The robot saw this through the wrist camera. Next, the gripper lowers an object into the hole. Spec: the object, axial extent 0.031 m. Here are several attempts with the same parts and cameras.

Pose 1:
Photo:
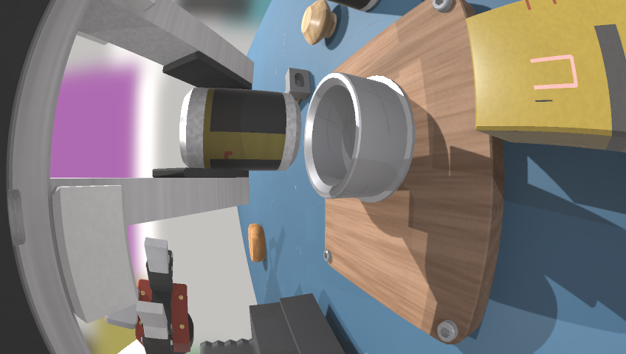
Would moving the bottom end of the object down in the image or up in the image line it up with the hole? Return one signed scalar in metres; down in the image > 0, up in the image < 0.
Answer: 0.0000
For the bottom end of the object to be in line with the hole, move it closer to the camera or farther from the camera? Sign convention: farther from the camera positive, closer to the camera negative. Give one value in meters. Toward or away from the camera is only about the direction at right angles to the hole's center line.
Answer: 0.0000
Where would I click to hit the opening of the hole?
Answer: (324, 134)

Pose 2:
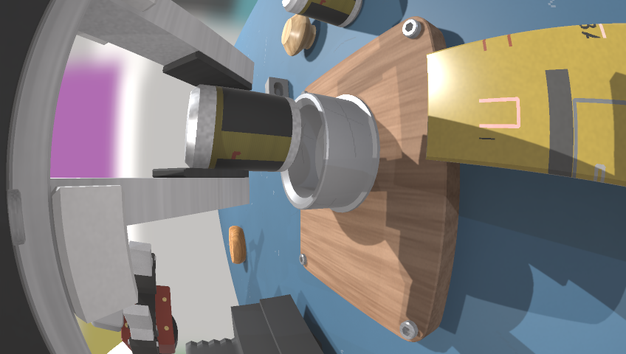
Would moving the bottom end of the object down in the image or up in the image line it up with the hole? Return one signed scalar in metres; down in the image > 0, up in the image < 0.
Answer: 0.0049
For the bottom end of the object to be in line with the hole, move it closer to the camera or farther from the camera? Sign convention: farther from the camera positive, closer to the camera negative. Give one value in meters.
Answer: 0.0051
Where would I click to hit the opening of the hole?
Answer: (297, 150)

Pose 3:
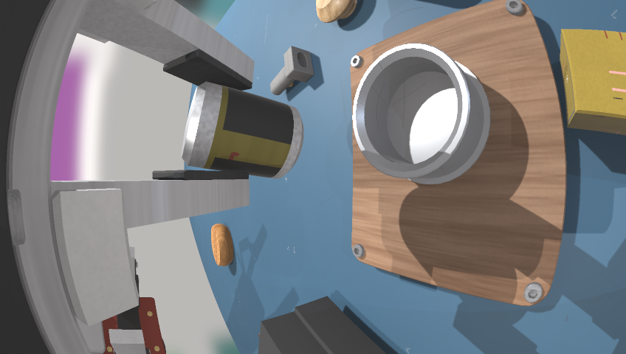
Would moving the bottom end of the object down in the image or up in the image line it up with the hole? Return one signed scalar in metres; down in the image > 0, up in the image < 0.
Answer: -0.0174
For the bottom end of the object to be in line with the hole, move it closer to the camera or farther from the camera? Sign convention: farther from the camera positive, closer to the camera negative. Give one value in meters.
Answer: -0.0253
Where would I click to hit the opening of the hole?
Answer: (401, 107)

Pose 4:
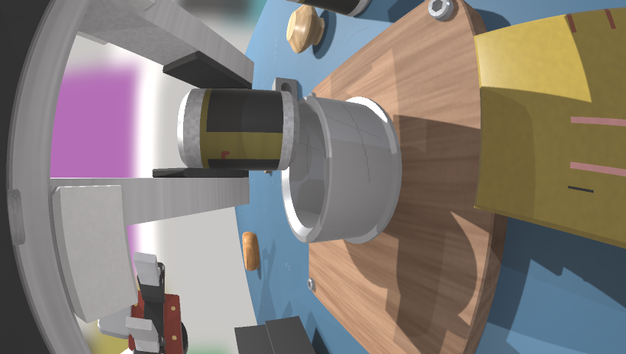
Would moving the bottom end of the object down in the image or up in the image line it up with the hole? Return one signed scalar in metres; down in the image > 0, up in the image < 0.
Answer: 0.0109
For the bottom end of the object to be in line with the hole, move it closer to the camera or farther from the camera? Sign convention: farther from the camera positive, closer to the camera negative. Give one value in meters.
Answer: -0.0053
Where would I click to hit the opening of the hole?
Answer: (298, 169)

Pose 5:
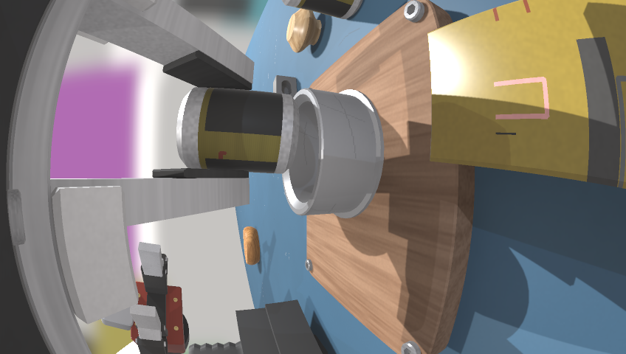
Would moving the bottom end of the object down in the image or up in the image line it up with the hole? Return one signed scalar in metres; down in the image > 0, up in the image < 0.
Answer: 0.0051
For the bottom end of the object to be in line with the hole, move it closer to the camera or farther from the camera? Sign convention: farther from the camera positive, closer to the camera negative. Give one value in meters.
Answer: 0.0050
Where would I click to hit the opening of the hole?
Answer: (296, 151)
